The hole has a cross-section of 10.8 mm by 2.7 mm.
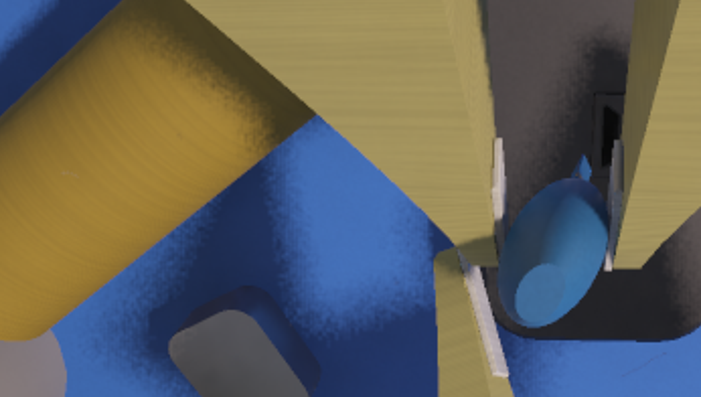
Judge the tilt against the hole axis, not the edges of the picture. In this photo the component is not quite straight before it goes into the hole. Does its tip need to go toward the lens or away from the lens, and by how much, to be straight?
Toward the lens, 2°
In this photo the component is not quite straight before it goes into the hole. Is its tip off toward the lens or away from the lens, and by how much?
Away from the lens, 2°
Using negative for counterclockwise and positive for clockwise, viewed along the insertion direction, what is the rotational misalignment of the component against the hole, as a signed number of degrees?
+27°
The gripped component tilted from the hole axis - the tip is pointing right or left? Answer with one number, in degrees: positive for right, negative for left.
6
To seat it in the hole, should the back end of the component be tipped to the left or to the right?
right
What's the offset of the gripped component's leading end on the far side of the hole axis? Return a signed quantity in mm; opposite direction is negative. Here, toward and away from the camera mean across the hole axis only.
-0.9
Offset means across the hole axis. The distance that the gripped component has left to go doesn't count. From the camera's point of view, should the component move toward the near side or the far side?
Toward the far side.
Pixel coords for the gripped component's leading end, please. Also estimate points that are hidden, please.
x=573, y=187
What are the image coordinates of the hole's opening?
x=610, y=137
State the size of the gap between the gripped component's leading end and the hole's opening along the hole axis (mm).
27.4 mm
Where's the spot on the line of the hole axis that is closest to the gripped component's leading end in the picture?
x=617, y=187
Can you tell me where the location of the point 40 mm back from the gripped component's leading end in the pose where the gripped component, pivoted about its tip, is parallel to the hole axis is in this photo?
x=576, y=297
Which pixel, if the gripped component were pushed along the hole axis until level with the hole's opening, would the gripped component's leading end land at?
x=572, y=137
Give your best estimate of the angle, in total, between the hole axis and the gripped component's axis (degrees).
6°
